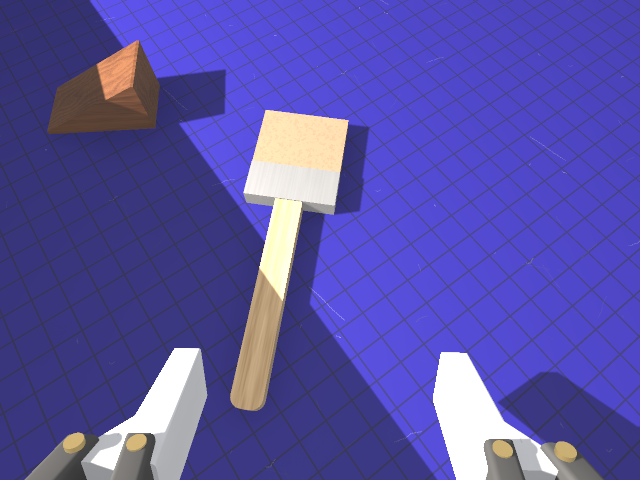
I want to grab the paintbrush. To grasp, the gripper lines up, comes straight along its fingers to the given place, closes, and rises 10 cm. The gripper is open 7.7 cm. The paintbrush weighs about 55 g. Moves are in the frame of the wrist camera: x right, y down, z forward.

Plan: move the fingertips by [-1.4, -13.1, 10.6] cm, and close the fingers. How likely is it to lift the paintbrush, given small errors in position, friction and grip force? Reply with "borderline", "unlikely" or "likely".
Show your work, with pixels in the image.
Open fingertips: [229, 91] and [361, 93]
Their height above the table: 6.5 cm
Way in: clear.
Between the pads: nothing. They close 5.7 cm to the side of it.
Answer: unlikely

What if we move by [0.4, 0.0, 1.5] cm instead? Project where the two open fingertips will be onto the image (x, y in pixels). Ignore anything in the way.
[227, 360] and [437, 363]

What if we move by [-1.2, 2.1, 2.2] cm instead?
[188, 410] and [389, 414]
